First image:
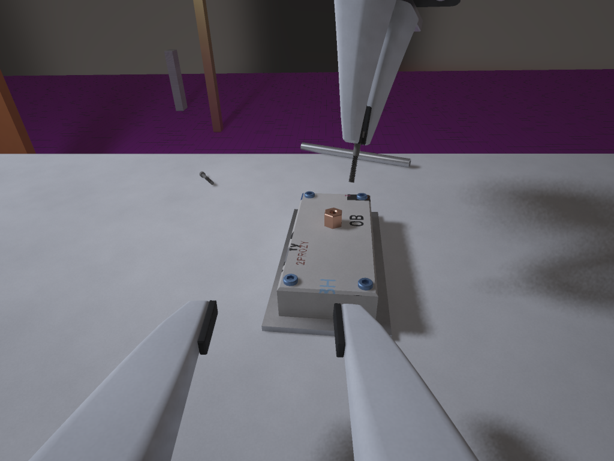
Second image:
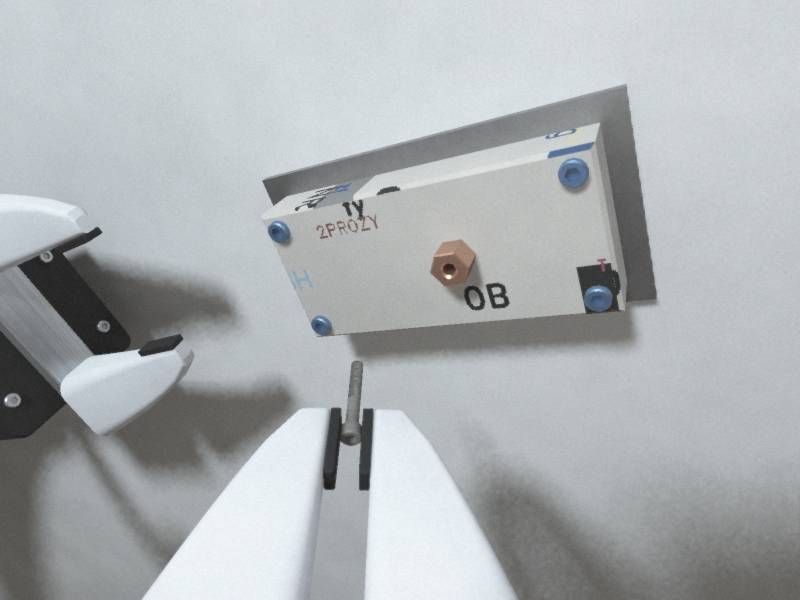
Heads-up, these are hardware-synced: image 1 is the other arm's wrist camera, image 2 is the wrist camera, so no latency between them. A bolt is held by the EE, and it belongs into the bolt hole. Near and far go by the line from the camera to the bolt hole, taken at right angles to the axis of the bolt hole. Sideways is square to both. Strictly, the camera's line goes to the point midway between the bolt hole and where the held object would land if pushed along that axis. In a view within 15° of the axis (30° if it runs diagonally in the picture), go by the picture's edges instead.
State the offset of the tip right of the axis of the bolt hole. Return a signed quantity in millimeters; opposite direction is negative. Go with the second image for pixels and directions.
-6.7
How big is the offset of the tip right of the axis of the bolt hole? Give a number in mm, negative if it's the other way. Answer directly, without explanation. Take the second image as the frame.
-6.7
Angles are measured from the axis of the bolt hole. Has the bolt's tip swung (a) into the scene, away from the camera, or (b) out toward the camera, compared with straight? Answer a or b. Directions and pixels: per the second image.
a
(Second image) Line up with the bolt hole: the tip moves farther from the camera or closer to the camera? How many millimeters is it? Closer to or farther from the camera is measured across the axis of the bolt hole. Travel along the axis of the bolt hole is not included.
closer, 19.4 mm
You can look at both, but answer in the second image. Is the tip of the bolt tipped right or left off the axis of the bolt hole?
left
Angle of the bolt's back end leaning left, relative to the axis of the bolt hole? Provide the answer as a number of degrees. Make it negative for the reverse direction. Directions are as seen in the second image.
-19
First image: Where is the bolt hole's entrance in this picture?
(333, 211)
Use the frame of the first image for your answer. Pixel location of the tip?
(351, 182)
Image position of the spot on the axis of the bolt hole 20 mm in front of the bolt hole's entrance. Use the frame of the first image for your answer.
(334, 178)
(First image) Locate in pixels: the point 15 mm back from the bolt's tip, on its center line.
(356, 150)
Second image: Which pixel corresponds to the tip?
(357, 364)
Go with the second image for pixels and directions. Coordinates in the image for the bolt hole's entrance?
(448, 270)
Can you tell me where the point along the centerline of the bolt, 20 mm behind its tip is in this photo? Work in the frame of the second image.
(351, 425)
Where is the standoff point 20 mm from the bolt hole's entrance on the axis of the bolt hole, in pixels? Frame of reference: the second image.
(424, 312)
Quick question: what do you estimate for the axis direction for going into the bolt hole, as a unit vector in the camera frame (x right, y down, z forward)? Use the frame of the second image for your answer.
[0.35, -0.52, 0.78]
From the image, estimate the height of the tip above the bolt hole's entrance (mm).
26.8 mm
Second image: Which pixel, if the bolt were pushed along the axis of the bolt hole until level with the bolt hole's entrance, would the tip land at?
(396, 306)
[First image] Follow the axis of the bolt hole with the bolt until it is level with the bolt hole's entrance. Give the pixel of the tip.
(348, 230)
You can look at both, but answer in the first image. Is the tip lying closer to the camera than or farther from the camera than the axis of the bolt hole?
closer
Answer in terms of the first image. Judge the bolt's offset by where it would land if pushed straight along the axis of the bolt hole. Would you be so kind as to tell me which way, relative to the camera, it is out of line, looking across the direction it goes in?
Toward the camera
